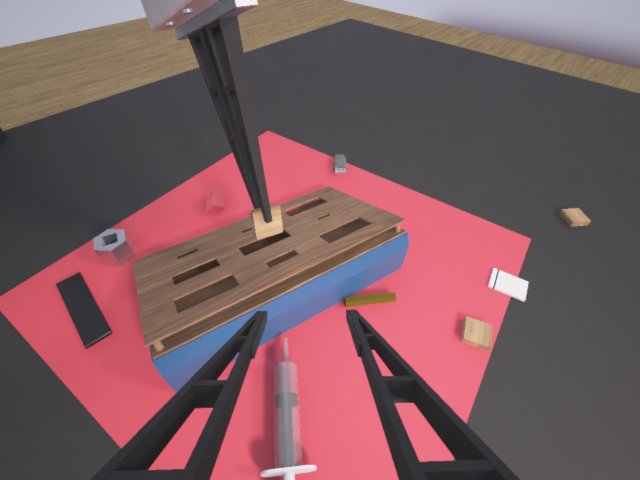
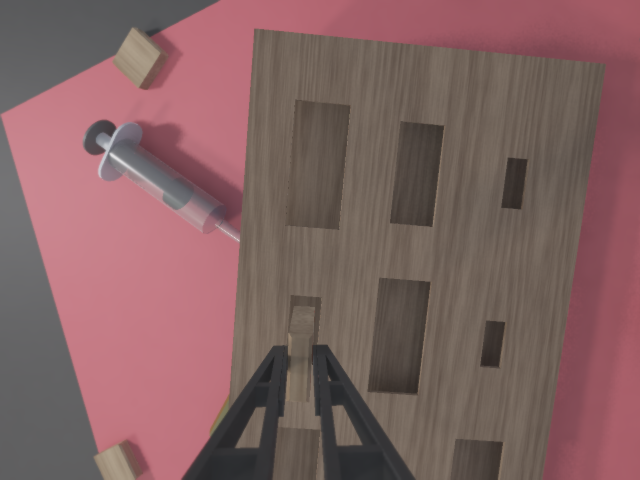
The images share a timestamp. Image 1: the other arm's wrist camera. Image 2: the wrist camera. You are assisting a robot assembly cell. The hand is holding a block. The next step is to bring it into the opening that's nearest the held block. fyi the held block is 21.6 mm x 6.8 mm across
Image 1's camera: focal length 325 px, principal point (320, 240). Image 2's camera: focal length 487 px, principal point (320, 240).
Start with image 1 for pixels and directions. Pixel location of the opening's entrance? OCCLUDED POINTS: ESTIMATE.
(281, 257)

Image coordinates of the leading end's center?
(268, 235)

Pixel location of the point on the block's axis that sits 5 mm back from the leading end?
(267, 229)

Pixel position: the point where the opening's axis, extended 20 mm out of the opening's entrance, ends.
(276, 236)

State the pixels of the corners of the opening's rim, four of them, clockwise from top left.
(264, 261), (293, 248), (299, 254), (269, 267)

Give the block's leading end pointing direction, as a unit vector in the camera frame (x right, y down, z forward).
[0.05, 0.88, 0.48]

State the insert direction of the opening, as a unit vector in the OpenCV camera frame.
[0.17, 0.85, 0.49]

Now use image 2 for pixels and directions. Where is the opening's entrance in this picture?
(303, 330)

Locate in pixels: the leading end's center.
(303, 336)

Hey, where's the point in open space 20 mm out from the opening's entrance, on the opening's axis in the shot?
(303, 348)

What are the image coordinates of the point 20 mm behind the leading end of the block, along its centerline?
(299, 365)

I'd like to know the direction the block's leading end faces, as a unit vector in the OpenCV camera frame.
[0.02, -0.24, 0.97]

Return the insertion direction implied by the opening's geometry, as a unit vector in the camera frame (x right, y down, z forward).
[-0.03, -0.12, 0.99]

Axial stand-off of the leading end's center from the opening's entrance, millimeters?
24 mm

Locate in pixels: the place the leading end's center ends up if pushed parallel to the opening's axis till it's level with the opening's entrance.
(303, 316)

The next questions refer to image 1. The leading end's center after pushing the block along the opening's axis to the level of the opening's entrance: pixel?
(275, 260)

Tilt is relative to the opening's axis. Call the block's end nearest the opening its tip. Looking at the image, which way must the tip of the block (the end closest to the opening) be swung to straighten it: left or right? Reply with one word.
right

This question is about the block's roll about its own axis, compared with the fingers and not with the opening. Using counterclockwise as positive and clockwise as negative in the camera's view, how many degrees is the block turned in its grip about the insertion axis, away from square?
-3°

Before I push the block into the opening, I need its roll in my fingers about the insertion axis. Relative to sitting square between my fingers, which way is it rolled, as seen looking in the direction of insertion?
Clockwise

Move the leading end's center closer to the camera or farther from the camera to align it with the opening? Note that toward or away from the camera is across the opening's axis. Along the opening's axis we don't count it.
farther

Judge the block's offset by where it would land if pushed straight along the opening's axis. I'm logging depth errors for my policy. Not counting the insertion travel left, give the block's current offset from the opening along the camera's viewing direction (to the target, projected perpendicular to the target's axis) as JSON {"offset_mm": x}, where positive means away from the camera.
{"offset_mm": -2}

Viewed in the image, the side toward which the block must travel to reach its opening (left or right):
Right

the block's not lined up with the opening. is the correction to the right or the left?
to the right
